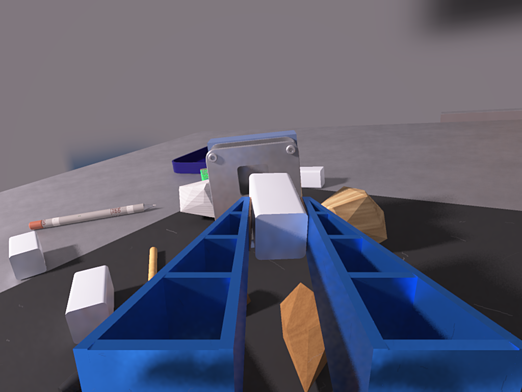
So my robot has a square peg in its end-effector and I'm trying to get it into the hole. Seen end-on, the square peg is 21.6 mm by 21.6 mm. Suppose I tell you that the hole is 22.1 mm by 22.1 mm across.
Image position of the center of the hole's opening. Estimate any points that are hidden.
(253, 180)
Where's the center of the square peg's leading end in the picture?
(269, 192)
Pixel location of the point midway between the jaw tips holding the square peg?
(275, 212)
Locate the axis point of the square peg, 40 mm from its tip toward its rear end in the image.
(278, 226)
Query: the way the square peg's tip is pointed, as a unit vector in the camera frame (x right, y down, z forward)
[-0.08, -0.39, 0.92]
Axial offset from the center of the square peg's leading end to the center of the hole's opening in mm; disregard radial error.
Unclear at this size: about 58 to 85 mm. A closer look would settle it.
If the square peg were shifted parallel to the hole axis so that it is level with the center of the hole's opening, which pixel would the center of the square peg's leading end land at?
(267, 165)
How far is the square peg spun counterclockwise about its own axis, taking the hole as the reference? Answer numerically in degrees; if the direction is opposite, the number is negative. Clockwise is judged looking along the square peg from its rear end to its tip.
-6
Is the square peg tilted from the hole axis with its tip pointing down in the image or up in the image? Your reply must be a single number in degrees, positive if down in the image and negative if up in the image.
-5
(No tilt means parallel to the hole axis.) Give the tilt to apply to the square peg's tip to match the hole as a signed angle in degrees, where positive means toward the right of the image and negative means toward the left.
+4°
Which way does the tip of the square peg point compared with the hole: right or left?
Left
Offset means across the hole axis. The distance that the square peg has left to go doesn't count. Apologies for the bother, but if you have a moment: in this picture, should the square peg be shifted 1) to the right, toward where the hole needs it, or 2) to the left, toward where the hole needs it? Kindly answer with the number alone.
2
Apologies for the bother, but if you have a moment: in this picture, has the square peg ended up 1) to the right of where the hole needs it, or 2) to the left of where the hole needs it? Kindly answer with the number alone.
1
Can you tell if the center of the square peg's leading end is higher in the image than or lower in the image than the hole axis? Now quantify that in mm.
higher, 10.8 mm
